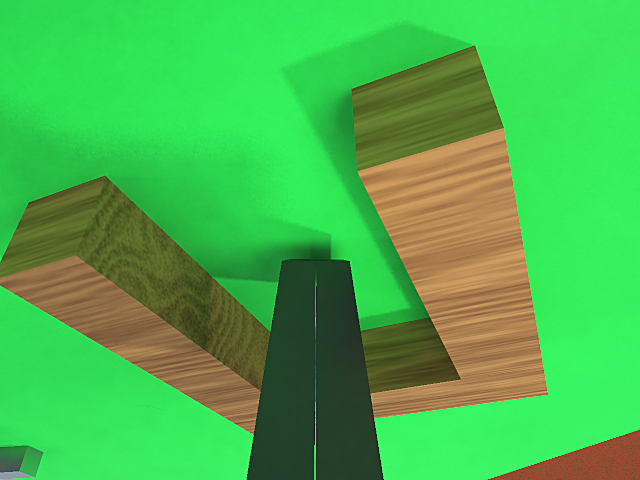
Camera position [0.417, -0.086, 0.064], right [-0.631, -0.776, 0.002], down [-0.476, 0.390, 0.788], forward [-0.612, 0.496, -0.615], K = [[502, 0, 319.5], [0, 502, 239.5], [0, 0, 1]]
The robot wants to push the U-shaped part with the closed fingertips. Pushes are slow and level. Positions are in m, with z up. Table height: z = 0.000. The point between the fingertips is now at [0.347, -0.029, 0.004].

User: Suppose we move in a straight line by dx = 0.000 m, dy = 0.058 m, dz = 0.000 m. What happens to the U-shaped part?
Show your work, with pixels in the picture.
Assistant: The push goes from [315, 278] to [153, 353].
In the picture, it goes mostly left.
The center of mass is at [336, 326]. Projected to the push's height, it's at [336, 309].
The push's line passes above the center of mass.
Pushing left, above the center of mass, turns it counterclockwise.
Answer: It slides, and turns counterclockwise by about 15° (seen from above).

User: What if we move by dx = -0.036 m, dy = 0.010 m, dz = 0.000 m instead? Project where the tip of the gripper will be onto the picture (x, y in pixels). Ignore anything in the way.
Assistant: [372, 349]

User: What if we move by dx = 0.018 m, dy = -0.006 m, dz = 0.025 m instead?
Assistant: [271, 351]
